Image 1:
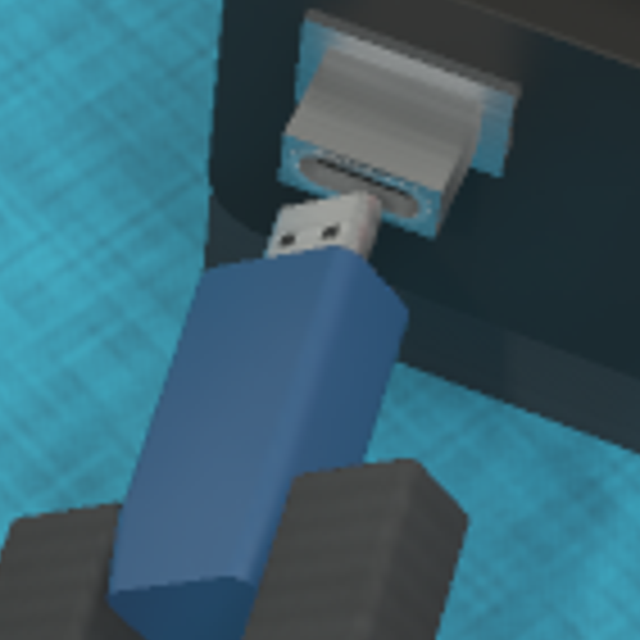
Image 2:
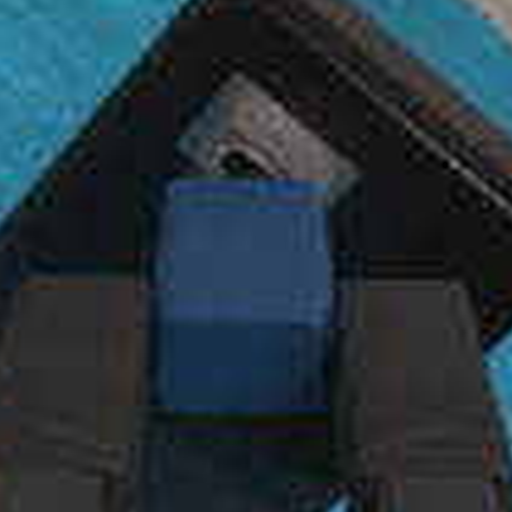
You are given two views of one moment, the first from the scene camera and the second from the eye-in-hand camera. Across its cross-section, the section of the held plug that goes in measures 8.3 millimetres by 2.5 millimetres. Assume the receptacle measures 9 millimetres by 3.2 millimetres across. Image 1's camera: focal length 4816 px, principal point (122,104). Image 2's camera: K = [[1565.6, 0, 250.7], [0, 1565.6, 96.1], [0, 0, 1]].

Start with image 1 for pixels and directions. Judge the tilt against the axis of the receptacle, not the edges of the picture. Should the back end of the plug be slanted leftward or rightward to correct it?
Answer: It should be slanted leftward.
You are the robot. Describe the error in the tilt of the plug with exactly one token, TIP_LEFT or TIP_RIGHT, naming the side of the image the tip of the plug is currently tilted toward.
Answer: TIP_LEFT
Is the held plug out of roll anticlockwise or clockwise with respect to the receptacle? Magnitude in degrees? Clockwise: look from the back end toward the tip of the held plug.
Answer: anticlockwise, 38.6°
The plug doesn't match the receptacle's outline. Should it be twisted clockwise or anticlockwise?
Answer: clockwise
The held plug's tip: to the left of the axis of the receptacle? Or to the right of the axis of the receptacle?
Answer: left
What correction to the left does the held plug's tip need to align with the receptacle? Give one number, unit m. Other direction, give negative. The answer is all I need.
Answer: -0.001
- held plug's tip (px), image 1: (332,208)
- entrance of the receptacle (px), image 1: (359,186)
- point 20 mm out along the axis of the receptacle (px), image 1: (245,416)
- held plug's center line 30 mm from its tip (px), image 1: (213,577)
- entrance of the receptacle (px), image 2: (259,185)
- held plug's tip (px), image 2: (244,189)
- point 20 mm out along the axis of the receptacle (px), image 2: (234,263)
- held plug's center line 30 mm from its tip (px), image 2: (241,347)
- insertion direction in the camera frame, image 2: [0.10, -0.25, 0.96]
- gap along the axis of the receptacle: 0.002 m
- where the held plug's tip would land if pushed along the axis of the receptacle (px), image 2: (246,181)
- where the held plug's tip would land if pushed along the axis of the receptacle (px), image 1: (343,184)
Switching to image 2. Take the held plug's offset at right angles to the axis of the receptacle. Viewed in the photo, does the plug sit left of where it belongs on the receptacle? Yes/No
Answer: Yes
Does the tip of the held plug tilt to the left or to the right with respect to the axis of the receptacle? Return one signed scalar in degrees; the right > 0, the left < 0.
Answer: -6.8
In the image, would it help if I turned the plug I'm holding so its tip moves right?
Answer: Yes
